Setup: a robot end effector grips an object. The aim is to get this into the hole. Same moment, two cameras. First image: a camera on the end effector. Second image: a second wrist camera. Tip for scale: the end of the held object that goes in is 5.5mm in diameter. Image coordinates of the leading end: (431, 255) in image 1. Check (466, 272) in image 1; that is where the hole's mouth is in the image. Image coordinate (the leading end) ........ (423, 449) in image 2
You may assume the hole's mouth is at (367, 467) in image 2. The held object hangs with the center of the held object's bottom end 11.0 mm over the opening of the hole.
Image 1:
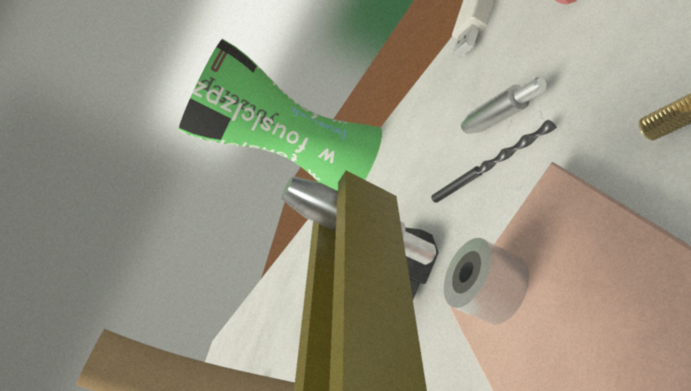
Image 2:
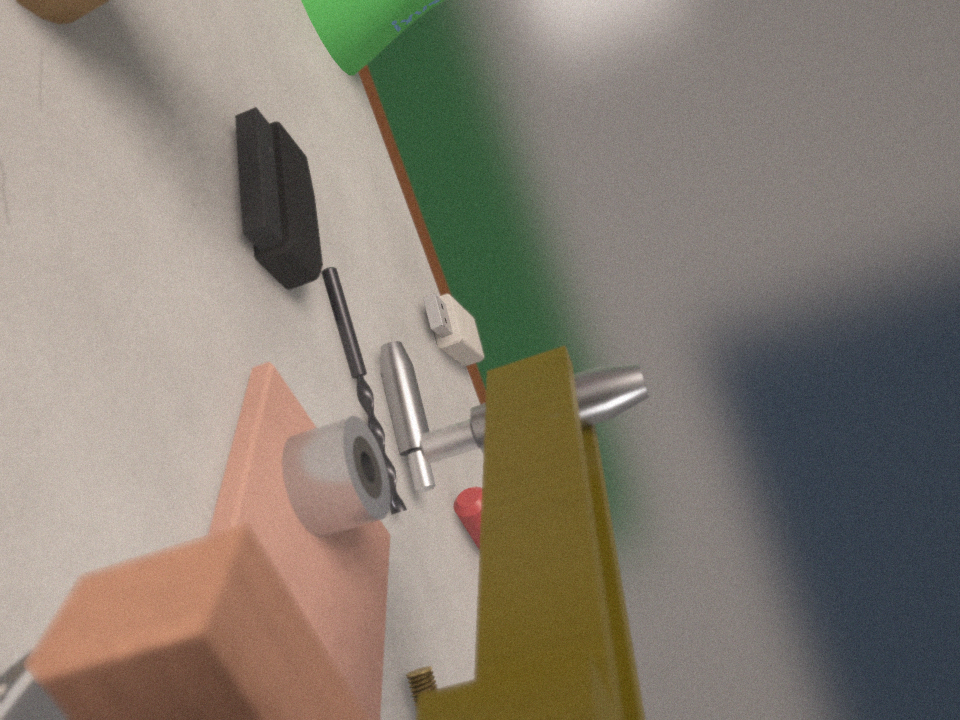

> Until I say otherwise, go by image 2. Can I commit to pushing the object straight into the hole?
Yes. It's lined up and straight, so guide it straight in.
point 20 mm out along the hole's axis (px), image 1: (402, 241)
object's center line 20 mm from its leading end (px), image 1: (364, 224)
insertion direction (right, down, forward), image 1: [0.87, 0.42, 0.26]
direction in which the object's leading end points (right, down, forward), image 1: [0.87, 0.42, 0.26]
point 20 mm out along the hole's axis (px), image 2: (469, 435)
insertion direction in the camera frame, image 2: [-0.93, 0.31, 0.20]
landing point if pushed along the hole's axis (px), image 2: (367, 467)
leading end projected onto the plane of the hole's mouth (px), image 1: (466, 272)
